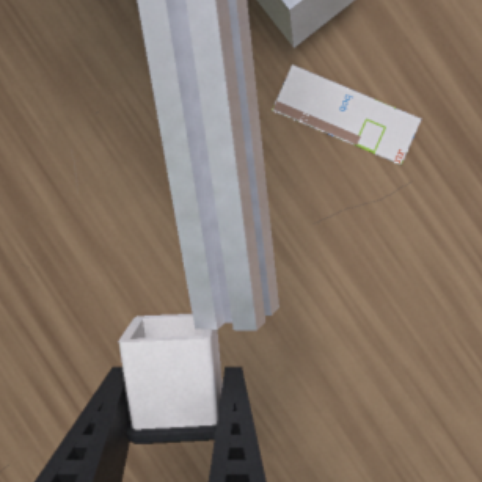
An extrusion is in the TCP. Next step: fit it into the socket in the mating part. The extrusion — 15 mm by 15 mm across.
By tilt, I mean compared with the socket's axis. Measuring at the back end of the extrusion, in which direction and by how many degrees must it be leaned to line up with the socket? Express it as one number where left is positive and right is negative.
-3.6°
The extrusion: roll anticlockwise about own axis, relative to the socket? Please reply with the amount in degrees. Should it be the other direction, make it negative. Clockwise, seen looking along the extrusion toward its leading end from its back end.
-20.9
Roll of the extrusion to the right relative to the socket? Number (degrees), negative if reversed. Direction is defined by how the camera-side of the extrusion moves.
-20.9
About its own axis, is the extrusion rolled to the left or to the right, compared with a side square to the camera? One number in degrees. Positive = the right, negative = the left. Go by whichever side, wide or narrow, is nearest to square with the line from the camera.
-25.2
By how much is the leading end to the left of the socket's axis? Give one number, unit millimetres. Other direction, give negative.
-15.7
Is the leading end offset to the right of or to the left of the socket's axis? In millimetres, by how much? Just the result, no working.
right, 15.7 mm
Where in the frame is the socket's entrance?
(170, 326)
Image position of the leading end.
(238, 317)
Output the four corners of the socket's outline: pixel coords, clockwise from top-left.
(142, 318), (206, 315), (200, 335), (129, 339)
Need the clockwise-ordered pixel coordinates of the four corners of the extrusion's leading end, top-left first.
(195, 328), (222, 306), (279, 307), (256, 330)
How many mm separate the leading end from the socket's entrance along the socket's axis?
1.3 mm
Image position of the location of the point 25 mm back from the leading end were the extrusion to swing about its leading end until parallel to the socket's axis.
(230, 205)
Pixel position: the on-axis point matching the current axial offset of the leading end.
(169, 321)
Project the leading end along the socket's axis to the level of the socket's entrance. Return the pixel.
(238, 323)
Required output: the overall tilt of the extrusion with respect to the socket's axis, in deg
4.4°
